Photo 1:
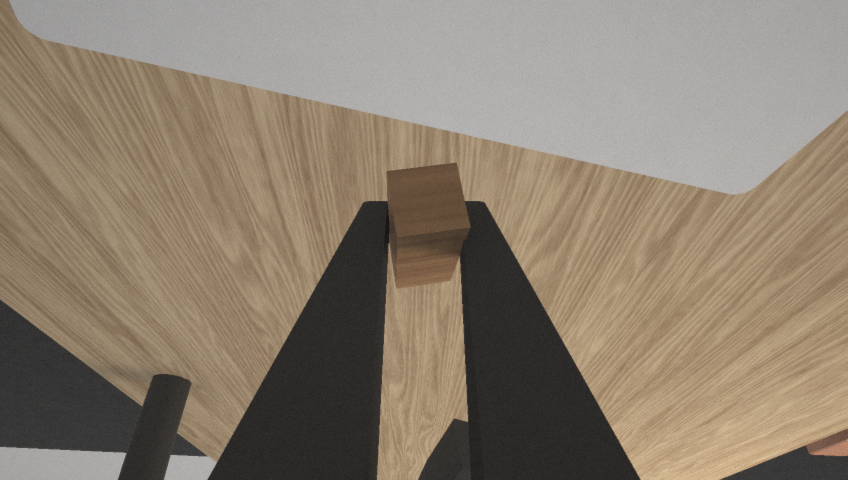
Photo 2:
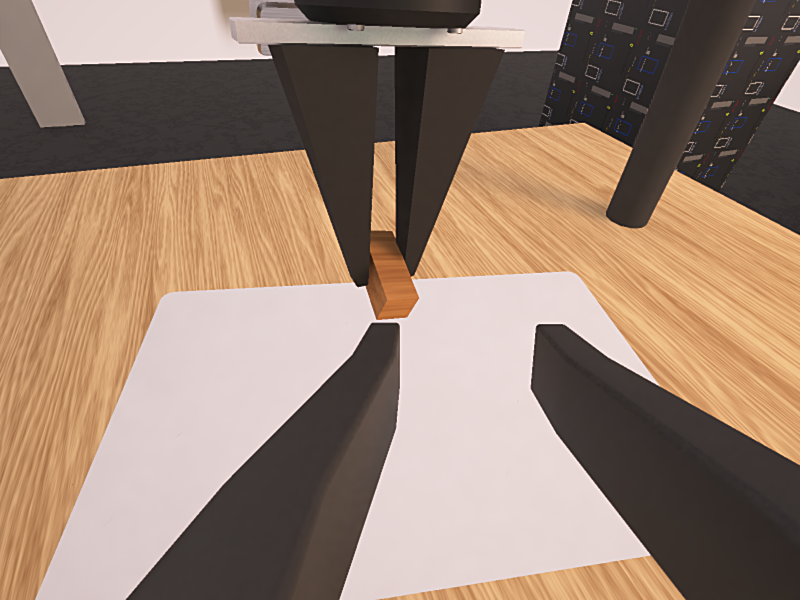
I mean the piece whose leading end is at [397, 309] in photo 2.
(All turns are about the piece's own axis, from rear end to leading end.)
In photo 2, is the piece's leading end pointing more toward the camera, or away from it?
Toward
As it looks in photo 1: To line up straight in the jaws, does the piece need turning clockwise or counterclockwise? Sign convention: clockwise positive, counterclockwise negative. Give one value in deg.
+10
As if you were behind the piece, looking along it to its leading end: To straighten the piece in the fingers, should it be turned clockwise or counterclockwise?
Clockwise
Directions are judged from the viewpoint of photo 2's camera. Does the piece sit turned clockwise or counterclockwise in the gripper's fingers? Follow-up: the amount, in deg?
Clockwise, 10 degrees
